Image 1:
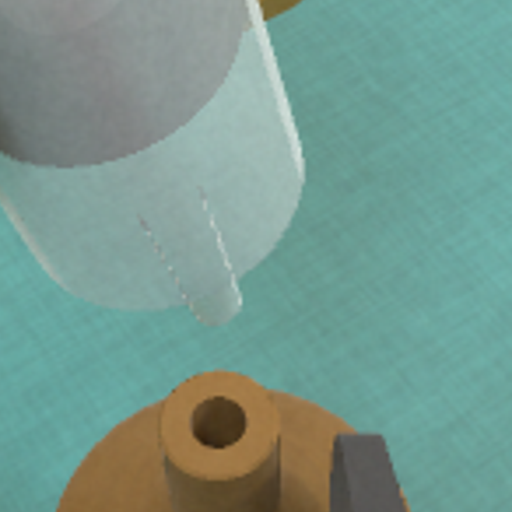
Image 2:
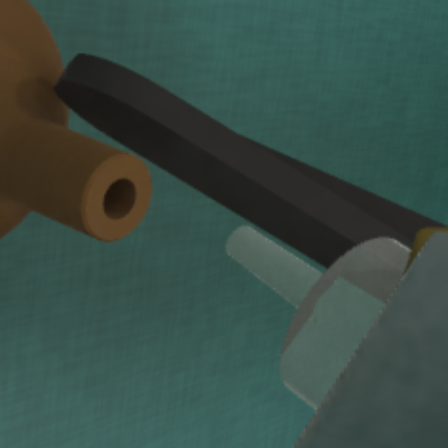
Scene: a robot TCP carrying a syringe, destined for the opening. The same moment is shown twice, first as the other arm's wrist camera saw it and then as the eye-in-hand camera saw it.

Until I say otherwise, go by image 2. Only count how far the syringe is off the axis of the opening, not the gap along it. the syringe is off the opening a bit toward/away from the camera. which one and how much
toward, 1 mm
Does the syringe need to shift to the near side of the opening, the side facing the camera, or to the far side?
far
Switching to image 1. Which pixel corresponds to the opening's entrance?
[218, 422]
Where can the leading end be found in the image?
[217, 304]
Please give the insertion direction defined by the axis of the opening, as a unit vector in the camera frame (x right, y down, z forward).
[0.04, 0.53, 0.84]
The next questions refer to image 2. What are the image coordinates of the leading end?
[239, 240]
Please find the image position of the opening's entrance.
[119, 199]
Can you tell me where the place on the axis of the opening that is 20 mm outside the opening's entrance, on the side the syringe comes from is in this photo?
[239, 249]
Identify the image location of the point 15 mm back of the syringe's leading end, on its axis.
[326, 302]
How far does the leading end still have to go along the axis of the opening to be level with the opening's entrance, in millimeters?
20 mm
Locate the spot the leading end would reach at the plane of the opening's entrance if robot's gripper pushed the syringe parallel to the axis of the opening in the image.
[117, 189]
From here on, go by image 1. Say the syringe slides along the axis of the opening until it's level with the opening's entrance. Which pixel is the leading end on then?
[226, 410]
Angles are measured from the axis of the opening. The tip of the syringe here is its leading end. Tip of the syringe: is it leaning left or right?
Right.
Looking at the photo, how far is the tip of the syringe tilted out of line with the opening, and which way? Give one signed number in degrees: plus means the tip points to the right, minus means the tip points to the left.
10.6°
